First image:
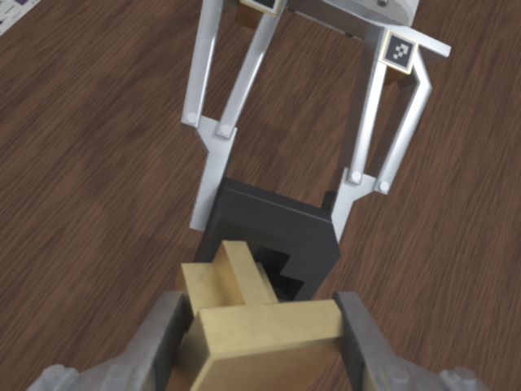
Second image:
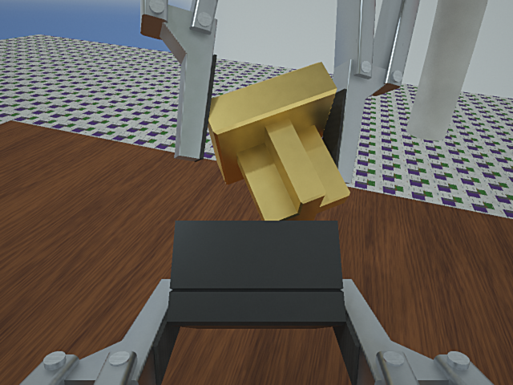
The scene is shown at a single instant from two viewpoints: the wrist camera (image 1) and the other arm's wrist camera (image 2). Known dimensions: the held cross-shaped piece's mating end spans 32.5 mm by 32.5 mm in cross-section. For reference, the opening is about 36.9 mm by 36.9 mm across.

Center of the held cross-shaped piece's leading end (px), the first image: [219, 269]
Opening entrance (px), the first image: [258, 281]
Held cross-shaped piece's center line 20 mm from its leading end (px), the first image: [234, 315]
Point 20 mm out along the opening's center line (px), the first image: [257, 321]
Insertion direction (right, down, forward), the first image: [0.00, -0.56, 0.83]
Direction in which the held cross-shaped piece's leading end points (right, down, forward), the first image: [-0.34, -0.63, 0.69]
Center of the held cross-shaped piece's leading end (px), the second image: [308, 214]
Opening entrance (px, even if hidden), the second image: [256, 240]
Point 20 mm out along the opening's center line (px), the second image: [256, 191]
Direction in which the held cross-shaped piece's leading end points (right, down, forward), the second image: [0.37, 0.86, -0.34]
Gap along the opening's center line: 7.8 mm
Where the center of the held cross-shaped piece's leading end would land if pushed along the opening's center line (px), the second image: [309, 235]
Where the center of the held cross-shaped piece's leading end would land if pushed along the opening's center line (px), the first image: [220, 255]

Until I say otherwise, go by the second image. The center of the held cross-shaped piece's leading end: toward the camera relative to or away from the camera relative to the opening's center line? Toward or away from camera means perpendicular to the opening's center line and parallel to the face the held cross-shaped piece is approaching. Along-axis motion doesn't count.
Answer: Toward

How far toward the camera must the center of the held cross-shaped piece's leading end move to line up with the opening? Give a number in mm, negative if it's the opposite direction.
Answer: -6.6

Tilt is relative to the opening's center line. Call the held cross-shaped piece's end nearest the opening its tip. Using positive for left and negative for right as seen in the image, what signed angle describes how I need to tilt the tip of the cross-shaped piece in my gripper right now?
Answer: 22°

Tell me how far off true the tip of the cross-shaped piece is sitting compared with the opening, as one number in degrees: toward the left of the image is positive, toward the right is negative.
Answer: -22°

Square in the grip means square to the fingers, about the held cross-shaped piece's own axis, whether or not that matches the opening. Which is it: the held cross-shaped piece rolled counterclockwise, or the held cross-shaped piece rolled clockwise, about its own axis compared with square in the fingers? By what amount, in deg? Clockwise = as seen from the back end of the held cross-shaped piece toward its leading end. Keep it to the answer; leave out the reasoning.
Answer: Clockwise, 23°

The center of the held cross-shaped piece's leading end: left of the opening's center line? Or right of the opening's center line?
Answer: Right

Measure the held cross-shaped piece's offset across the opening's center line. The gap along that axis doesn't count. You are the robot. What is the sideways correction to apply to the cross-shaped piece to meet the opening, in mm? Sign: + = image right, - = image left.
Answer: -19.6 mm

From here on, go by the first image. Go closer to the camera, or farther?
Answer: Farther.
